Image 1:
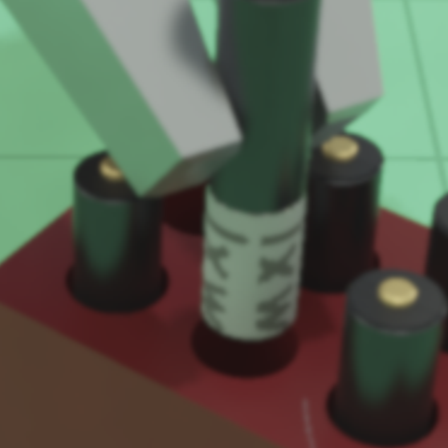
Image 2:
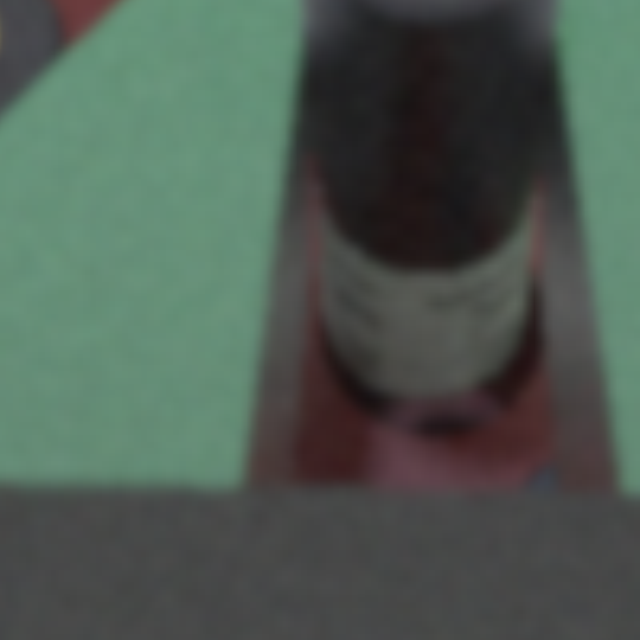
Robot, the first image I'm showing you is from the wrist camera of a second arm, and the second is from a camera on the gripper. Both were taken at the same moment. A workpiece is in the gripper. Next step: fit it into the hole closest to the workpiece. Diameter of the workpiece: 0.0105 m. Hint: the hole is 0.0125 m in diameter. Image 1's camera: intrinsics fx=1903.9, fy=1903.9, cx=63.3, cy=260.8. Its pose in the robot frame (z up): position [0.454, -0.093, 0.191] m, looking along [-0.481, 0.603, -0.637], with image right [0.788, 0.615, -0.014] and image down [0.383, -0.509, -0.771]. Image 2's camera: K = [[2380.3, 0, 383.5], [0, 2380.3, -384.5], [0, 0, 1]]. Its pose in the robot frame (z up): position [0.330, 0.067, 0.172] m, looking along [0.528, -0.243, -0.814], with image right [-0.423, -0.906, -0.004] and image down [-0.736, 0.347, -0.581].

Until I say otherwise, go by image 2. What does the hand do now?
It's lined up and straight, so guide it straight in.
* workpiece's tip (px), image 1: (248, 310)
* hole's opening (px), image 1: (244, 341)
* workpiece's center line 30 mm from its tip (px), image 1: (263, 90)
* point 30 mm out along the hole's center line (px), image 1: (258, 127)
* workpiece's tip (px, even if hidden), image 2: (423, 300)
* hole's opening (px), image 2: (432, 321)
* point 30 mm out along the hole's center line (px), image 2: (440, 88)
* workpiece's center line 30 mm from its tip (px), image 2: (428, 52)
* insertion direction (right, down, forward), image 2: [0.00, 0.58, 0.81]
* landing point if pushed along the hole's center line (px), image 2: (422, 327)
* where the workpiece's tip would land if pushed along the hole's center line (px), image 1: (246, 338)
